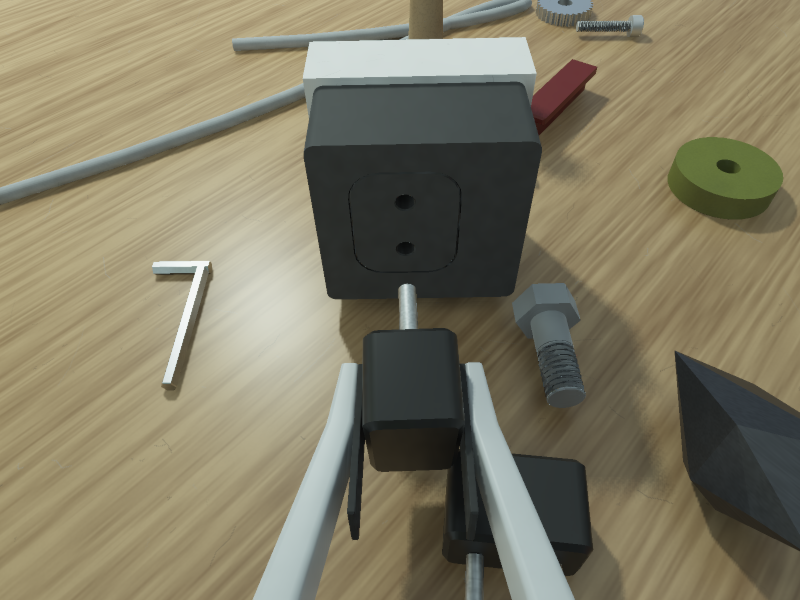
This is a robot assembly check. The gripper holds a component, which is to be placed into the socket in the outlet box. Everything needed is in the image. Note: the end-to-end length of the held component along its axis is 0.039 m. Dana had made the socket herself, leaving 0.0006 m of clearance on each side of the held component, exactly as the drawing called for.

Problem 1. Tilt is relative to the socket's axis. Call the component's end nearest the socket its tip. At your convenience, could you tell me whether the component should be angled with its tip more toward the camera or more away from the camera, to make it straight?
Away

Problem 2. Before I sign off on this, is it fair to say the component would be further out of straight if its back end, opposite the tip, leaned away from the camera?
Yes

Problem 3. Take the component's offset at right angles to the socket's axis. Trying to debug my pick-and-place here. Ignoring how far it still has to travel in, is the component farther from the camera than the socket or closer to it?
Closer
